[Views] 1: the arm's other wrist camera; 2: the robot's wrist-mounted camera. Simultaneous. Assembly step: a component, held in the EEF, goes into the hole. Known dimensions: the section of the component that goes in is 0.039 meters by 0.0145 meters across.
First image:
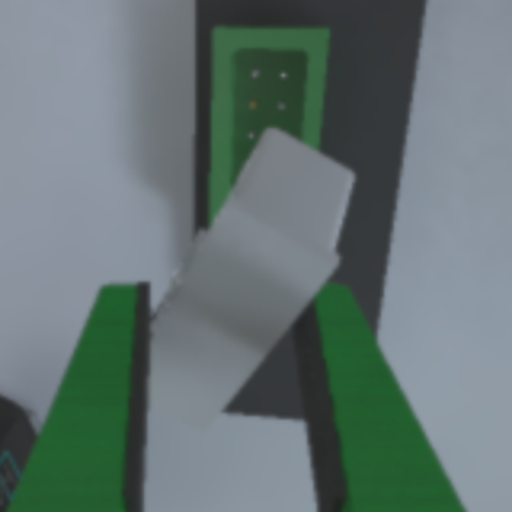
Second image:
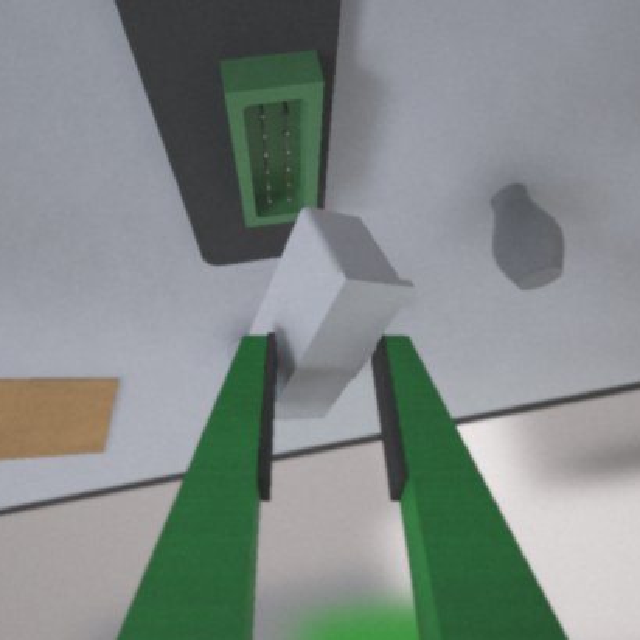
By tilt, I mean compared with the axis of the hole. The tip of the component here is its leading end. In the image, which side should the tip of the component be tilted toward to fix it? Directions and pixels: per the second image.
Right
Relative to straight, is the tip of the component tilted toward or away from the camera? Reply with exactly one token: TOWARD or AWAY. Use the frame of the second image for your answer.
AWAY
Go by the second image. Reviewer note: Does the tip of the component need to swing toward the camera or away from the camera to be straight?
The tip needs to swing 16° toward the camera.
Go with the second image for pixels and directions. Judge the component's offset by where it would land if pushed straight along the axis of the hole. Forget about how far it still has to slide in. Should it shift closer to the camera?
No
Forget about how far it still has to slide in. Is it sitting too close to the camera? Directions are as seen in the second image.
Yes
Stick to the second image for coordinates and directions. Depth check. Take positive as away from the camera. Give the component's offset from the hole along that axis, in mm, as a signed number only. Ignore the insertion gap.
-7
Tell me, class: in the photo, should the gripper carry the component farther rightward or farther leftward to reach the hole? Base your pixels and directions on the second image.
It should carry it farther rightward.
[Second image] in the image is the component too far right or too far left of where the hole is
too far left
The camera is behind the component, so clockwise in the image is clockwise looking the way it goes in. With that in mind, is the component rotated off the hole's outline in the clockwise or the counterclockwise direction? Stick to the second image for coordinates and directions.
It's rotated off in the clockwise direction.
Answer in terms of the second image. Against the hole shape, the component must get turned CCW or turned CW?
CCW
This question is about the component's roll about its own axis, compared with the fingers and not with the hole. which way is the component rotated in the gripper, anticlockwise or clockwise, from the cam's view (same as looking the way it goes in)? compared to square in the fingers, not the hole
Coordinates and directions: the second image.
clockwise
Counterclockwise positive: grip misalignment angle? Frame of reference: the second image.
-23°
